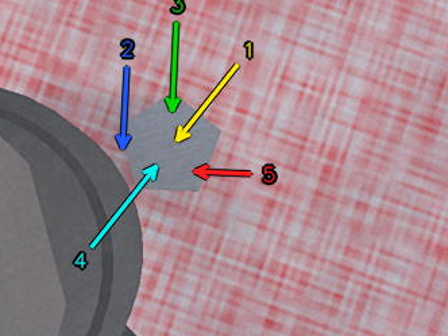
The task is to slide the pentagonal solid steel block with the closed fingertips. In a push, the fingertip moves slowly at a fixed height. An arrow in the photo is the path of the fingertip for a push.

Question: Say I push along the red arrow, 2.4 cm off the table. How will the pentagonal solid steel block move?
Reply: It slides, and turns clockwise by about 15° (seen from above).
